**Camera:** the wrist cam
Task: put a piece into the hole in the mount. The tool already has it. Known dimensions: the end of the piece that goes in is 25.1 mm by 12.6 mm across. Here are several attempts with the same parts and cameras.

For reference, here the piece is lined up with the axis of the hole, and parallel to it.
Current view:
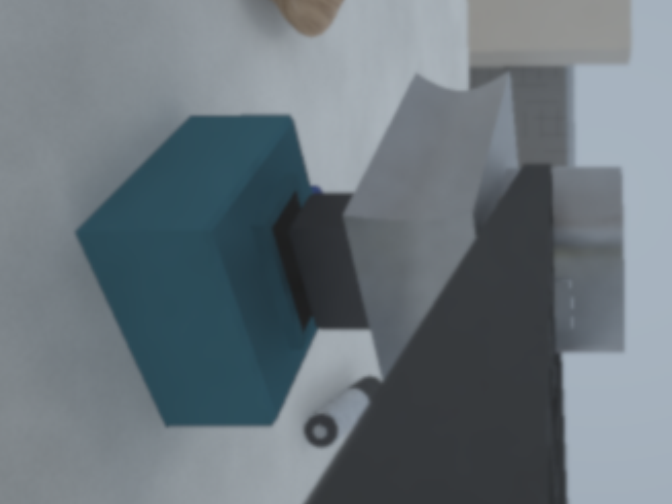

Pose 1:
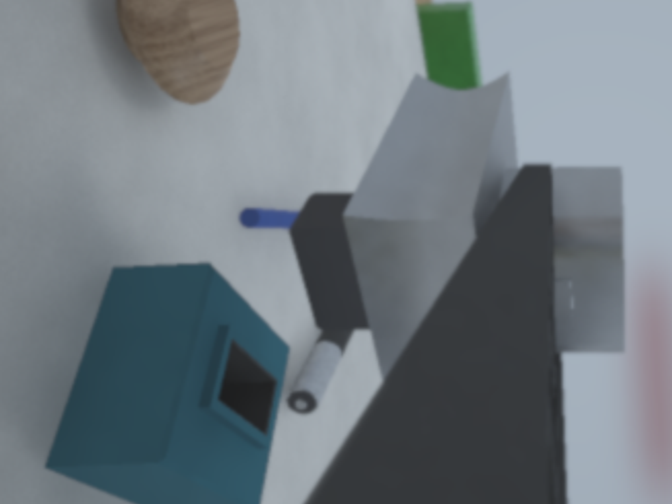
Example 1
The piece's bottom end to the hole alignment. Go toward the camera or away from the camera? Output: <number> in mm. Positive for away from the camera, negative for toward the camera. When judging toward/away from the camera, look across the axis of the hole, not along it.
+22.4
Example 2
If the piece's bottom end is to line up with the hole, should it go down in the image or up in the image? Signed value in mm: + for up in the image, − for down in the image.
-26.0
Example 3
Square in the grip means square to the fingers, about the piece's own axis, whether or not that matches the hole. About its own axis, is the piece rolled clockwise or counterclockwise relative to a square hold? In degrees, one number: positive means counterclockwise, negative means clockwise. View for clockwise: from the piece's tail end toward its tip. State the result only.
0
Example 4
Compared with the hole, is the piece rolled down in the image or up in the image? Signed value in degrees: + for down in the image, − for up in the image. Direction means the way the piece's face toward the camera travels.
-24
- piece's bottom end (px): [312, 262]
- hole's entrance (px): [250, 389]

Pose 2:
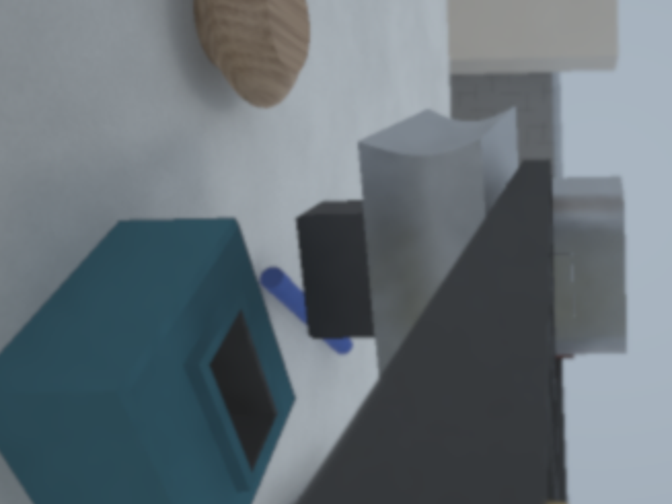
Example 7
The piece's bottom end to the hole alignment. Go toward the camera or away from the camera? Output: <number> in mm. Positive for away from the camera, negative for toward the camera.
-17.5
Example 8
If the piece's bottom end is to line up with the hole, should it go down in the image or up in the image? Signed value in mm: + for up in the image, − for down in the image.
-22.3
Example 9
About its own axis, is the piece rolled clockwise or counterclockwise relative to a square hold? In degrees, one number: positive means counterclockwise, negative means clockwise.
-20
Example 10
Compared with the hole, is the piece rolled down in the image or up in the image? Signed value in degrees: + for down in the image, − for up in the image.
-20
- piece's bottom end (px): [312, 268]
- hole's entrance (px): [246, 391]

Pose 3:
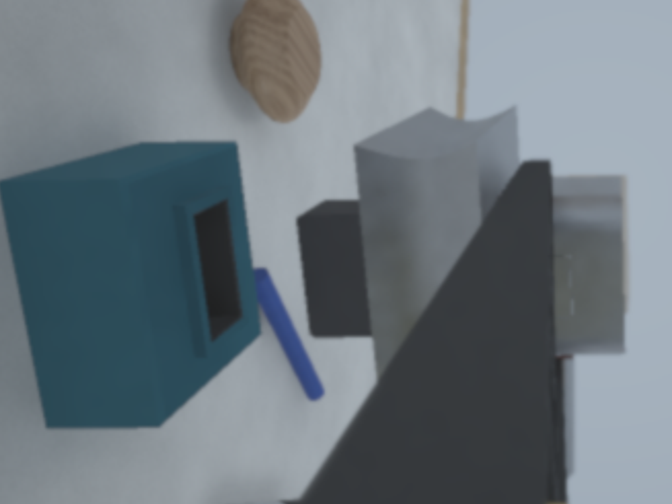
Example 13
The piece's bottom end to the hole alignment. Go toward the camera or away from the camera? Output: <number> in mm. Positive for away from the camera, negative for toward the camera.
0.0
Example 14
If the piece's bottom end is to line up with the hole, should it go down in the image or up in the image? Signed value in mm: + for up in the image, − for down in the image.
0.0
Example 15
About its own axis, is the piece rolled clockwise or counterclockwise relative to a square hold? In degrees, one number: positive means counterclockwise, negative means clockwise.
-19
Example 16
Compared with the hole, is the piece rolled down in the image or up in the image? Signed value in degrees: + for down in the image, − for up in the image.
0
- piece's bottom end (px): [313, 267]
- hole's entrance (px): [219, 268]

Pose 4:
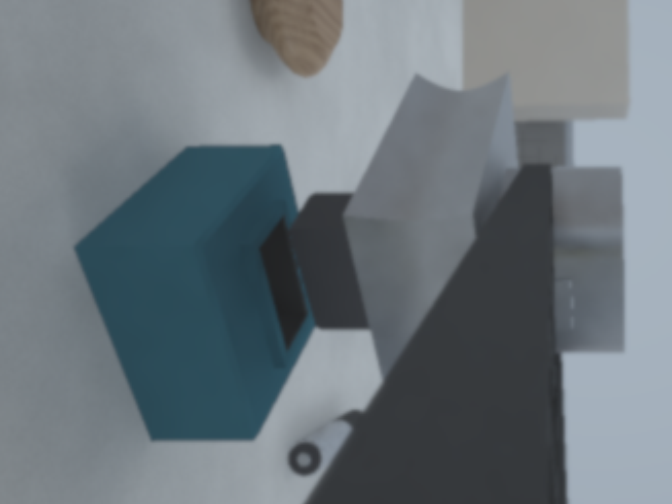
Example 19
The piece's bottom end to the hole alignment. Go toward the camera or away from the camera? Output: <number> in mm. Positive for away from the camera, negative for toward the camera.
+8.6
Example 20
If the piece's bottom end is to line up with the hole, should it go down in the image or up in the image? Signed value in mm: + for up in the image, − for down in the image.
-4.3
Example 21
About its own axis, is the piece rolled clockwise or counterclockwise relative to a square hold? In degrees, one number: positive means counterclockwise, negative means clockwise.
0
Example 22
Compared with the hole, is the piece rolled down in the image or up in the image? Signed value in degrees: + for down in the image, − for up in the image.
+4
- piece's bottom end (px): [312, 262]
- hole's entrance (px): [285, 283]

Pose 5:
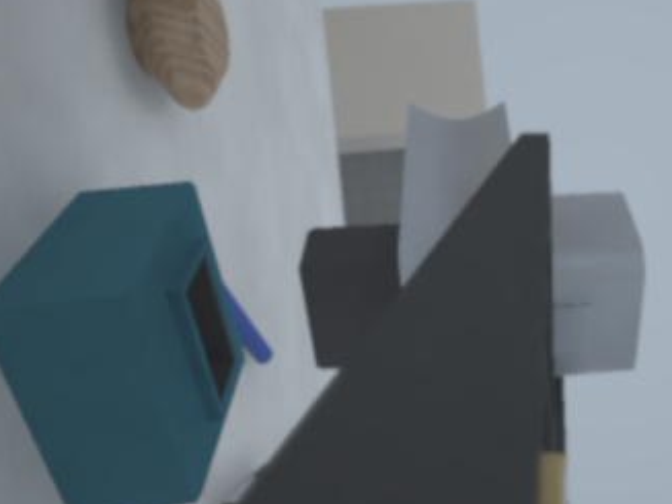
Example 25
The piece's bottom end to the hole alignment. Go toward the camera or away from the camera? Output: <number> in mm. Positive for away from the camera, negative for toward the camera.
+5.1
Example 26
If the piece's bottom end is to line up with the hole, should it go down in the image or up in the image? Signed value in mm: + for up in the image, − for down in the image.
-3.3
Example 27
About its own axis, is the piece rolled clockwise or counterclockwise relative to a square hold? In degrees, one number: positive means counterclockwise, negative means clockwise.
0
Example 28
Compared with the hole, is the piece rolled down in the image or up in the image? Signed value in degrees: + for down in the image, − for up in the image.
+5
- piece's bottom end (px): [311, 299]
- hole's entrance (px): [212, 329]

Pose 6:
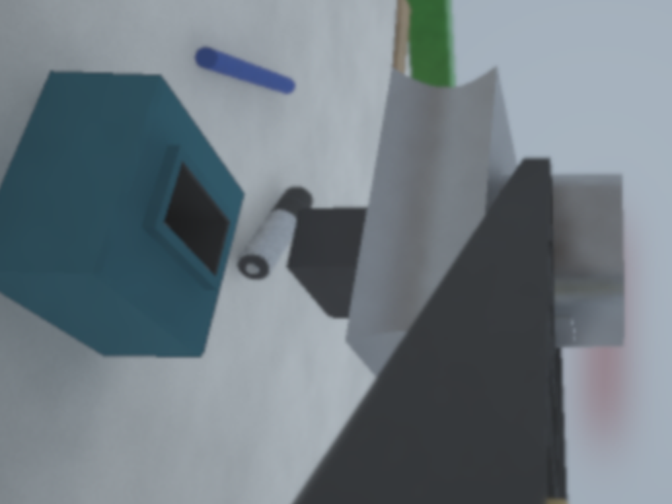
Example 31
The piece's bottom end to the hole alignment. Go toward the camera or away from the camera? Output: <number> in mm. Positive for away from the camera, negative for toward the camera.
+4.9
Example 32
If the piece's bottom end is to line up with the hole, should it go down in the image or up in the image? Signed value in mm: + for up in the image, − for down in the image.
+8.4
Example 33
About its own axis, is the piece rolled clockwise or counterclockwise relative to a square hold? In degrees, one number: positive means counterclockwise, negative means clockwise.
+27
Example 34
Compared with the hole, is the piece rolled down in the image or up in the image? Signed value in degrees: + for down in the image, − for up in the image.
-2
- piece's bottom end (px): [313, 265]
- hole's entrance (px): [200, 221]

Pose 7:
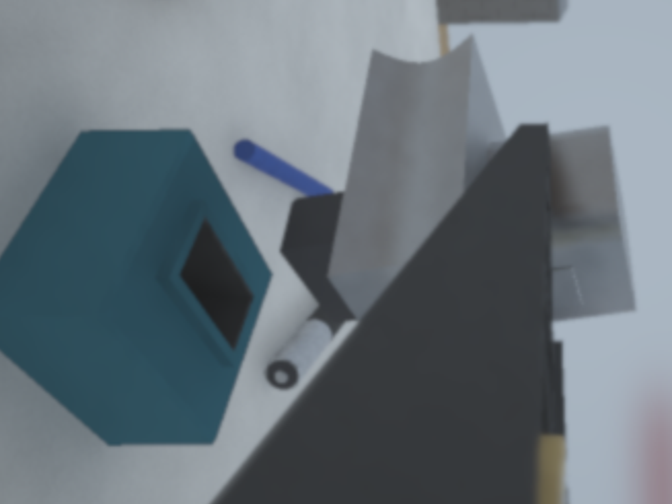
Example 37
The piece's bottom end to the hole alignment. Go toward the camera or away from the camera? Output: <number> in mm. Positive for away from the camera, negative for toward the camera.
-3.1
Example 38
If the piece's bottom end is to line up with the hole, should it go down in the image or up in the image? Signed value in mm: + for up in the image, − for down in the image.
-4.3
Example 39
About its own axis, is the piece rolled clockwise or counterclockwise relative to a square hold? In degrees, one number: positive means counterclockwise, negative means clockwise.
+16
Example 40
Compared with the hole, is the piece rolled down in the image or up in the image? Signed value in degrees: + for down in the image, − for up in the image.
+1
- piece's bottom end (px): [311, 263]
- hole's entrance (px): [220, 286]
